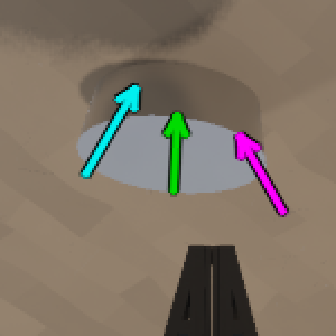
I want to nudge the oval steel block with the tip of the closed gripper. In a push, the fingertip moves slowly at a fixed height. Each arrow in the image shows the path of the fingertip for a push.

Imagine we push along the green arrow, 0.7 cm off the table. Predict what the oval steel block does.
It slides along with almost no turn.
